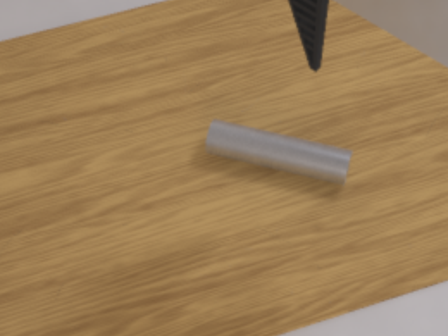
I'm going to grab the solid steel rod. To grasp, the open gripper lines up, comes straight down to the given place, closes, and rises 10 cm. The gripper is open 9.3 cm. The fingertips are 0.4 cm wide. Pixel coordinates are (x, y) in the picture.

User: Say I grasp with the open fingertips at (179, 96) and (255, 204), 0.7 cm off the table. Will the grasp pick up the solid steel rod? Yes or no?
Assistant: No
